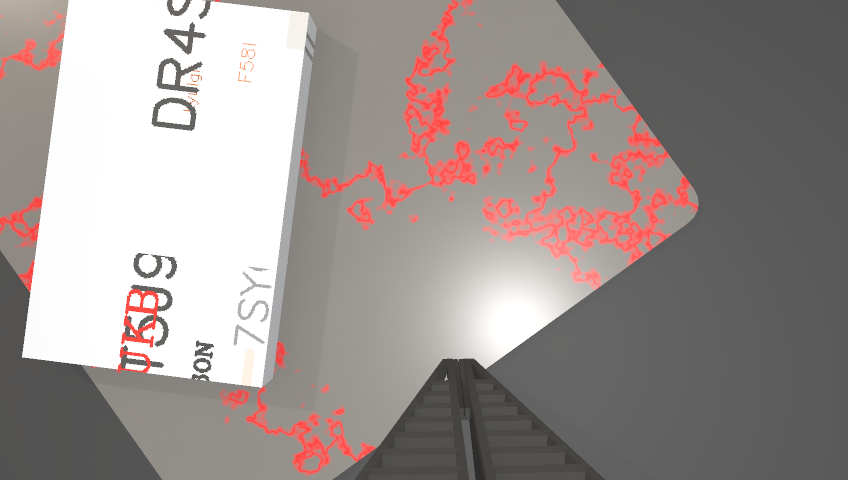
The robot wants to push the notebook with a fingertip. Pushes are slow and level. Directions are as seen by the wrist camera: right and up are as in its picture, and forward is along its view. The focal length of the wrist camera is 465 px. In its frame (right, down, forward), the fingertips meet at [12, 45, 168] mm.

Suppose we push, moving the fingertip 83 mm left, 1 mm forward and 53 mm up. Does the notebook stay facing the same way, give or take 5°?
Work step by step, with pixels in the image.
The push goes from [458, 363] to [231, 218].
In the image, it goes mostly left.
The center of mass is at [174, 186].
The push's line passes through the center of mass.
Pushing left, through the center of mass, slides it with almost no turn.
Answer: Yes

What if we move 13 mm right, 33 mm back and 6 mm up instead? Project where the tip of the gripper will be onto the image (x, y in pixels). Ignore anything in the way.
[510, 372]

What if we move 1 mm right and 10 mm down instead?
[460, 391]

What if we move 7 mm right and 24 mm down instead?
[477, 430]

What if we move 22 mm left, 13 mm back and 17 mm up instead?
[393, 322]
